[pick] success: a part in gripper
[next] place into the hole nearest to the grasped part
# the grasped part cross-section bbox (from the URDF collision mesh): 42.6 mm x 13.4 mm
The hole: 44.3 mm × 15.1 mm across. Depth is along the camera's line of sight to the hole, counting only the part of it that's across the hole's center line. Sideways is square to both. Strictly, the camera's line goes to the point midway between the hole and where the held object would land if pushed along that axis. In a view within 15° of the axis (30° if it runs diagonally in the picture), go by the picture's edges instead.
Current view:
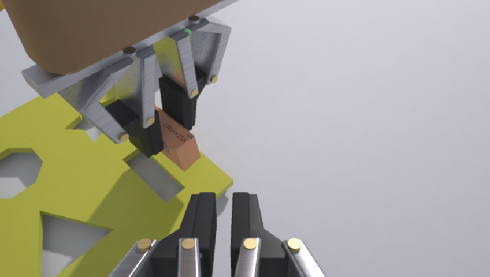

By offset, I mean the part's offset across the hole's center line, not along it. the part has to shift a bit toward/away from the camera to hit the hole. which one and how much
toward, 7.6 mm

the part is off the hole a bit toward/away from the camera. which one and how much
away, 7.6 mm

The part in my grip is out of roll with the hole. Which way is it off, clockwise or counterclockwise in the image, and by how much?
Counterclockwise, by 2°.

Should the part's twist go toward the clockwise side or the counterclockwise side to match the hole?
clockwise

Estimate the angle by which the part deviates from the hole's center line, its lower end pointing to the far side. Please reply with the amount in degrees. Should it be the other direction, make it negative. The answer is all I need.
+2

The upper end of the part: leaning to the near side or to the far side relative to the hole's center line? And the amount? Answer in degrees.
near side, 2 degrees

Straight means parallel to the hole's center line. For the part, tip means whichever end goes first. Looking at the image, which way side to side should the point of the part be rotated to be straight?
Left

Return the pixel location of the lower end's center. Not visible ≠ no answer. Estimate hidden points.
(169, 144)

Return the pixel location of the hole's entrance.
(153, 173)

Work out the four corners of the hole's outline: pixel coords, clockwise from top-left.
(122, 159), (141, 145), (185, 187), (166, 203)

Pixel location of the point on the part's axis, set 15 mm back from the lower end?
(163, 131)

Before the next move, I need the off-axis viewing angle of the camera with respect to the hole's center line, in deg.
32 degrees

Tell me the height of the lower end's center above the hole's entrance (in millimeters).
13.9 mm

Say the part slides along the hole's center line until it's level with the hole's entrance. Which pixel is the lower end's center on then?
(172, 157)

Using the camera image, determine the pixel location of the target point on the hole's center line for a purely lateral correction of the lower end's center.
(148, 161)
